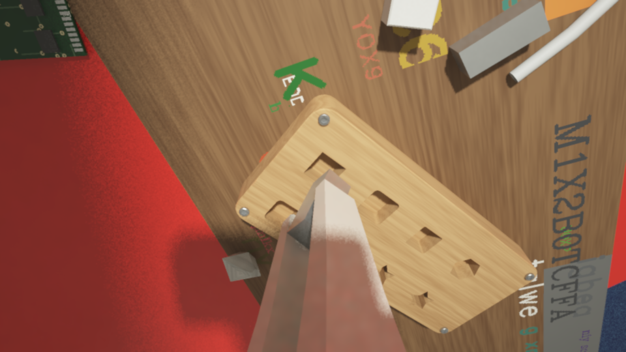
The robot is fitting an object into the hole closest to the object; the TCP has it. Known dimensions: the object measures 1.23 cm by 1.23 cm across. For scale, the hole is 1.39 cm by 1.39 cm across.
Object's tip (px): (331, 184)
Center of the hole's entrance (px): (324, 171)
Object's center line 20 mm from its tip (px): (317, 214)
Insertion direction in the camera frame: [0.00, -0.53, 0.85]
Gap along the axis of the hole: 0.0089 m
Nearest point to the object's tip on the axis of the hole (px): (325, 181)
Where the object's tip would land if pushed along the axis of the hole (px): (330, 174)
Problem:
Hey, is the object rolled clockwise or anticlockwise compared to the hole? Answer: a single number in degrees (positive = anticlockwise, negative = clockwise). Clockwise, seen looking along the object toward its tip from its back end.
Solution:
0
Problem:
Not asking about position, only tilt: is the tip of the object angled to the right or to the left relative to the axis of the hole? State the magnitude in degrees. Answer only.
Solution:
19 degrees right
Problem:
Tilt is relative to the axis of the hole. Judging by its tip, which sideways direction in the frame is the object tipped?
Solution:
Right
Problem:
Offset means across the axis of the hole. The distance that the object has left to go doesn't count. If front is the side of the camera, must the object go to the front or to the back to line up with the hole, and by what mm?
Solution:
To the front, 1.9 mm.
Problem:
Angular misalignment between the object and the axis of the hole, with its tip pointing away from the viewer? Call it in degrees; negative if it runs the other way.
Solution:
-5
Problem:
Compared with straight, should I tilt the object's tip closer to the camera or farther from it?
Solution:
Farther from the camera.
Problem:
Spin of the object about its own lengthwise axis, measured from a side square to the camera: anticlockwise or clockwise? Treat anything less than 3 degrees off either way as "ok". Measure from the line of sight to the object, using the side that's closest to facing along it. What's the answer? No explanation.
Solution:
Clockwise
